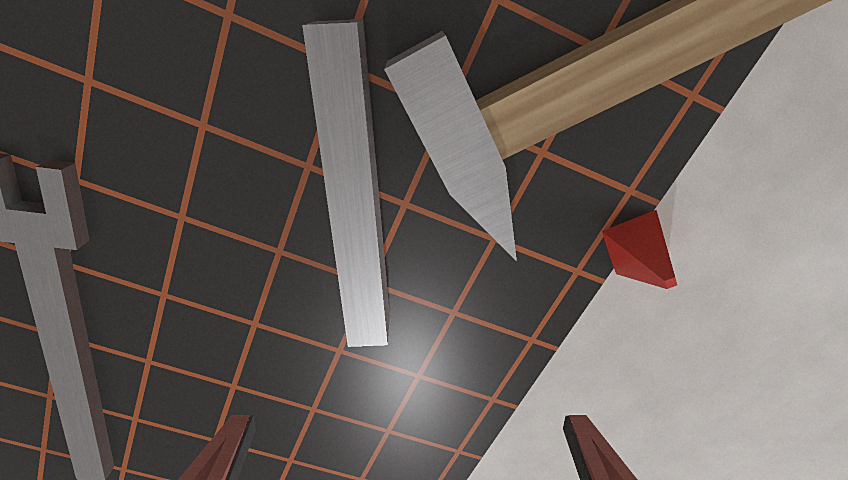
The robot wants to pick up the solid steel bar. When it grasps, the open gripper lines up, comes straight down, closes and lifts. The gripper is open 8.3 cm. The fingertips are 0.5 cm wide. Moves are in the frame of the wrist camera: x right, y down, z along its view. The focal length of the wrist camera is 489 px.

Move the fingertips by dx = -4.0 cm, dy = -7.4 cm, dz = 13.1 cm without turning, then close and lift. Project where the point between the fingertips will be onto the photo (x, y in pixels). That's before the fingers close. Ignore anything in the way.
(342, 194)

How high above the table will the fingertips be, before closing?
1.5 cm

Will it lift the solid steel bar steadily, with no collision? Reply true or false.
true

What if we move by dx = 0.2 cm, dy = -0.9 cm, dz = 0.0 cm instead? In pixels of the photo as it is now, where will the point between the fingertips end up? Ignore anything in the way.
(416, 389)

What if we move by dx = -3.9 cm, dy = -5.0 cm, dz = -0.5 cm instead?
(259, 237)

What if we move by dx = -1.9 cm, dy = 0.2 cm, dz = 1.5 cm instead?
(347, 410)

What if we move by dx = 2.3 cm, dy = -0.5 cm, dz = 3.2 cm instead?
(482, 372)
